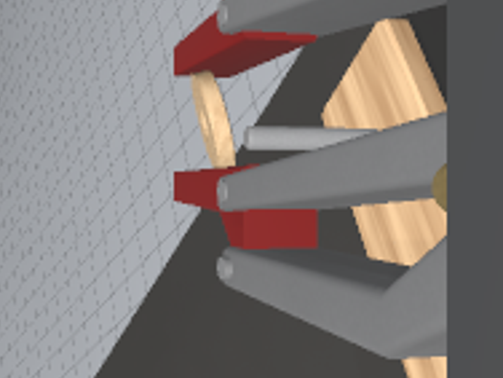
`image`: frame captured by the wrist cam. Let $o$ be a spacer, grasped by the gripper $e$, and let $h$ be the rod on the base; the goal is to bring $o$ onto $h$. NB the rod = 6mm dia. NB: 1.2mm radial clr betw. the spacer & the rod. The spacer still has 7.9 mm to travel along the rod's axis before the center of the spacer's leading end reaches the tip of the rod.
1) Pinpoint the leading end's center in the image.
[221, 120]

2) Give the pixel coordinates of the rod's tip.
[246, 137]

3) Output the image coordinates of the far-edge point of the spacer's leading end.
[214, 117]

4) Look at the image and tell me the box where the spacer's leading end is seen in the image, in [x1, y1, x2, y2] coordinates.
[207, 69, 236, 169]

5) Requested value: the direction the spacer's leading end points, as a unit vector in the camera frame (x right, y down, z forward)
[0.97, -0.26, 0.01]

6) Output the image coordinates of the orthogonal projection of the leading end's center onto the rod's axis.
[216, 137]

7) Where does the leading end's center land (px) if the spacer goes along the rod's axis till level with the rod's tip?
[251, 120]

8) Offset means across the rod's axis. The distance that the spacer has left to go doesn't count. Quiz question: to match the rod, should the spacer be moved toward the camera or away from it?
Away from it

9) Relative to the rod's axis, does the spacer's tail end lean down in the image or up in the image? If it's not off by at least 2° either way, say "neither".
Down

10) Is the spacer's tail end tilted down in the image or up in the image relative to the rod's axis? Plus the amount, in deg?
16° down

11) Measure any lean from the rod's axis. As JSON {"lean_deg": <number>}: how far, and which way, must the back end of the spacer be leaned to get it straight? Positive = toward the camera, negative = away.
{"lean_deg": 12}

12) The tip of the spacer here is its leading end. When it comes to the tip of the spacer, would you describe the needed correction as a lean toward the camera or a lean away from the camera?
Away
